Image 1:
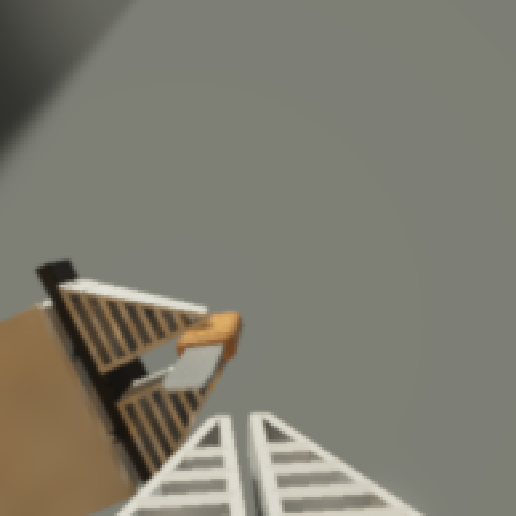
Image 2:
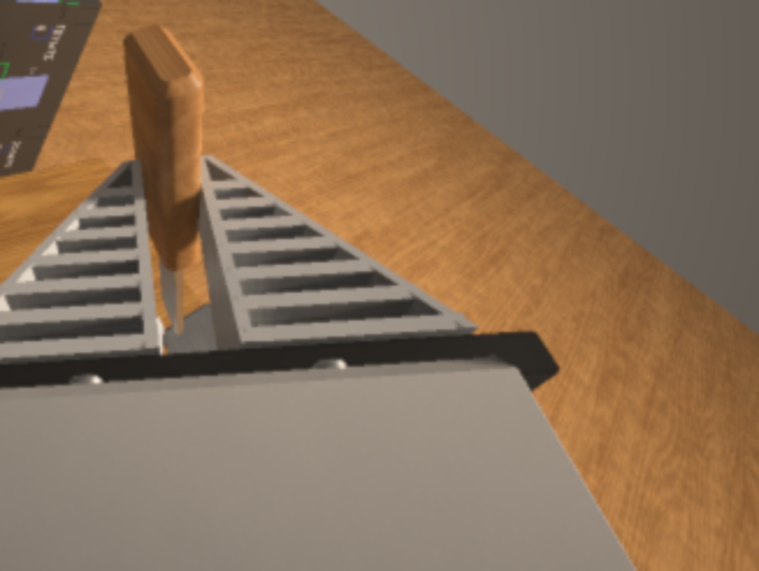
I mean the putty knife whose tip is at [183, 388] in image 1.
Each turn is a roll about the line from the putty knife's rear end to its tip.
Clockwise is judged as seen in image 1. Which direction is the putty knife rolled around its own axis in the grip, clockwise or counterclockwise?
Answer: clockwise
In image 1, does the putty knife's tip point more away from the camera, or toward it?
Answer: toward
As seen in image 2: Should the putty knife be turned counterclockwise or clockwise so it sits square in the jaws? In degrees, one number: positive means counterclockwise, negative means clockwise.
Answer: -17
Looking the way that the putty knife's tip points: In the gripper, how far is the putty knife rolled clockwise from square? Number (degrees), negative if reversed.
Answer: -17
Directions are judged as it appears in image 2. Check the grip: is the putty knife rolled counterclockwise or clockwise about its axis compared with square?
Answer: counterclockwise
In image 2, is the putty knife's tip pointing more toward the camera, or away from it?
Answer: away
